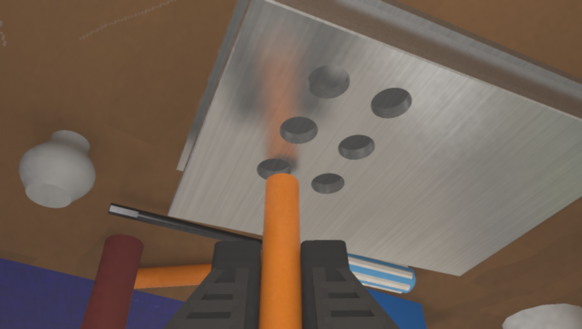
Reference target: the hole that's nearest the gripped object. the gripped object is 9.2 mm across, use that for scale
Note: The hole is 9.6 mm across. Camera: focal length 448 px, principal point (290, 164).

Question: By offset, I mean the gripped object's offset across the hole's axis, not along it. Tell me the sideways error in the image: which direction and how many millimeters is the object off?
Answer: Right, 2 mm
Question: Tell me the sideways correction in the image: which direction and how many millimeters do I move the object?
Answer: Left, 2 mm
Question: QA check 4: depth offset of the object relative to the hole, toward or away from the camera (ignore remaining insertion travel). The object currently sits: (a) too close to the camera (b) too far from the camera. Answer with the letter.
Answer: b
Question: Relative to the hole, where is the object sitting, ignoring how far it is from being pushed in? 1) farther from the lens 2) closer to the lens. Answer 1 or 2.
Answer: 1
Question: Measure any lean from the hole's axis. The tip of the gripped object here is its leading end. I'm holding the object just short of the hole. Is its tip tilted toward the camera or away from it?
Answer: Away from the camera.
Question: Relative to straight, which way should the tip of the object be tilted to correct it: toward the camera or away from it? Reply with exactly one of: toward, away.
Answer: toward
